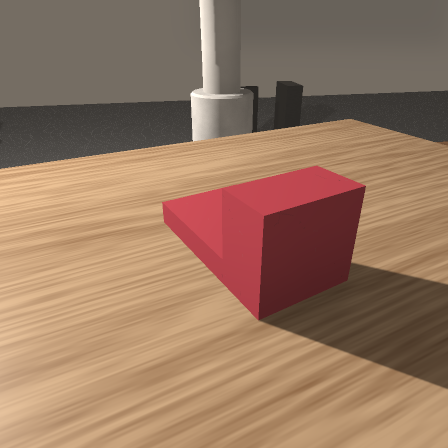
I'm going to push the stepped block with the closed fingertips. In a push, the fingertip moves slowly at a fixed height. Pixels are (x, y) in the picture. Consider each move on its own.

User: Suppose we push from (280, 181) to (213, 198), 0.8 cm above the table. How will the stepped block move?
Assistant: It slides, and turns counterclockwise by about 20° (seen from above).

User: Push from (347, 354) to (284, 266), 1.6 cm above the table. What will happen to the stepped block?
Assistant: It slides along with almost no turn.

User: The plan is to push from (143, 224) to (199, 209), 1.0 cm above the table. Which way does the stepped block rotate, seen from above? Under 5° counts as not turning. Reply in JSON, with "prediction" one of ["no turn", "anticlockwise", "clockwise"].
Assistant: {"prediction": "clockwise"}

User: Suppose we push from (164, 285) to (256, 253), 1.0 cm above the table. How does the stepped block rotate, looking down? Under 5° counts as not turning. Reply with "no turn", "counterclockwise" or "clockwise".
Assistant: counterclockwise

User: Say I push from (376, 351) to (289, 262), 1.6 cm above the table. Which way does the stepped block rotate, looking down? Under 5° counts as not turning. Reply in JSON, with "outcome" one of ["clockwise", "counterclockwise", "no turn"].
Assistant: {"outcome": "no turn"}
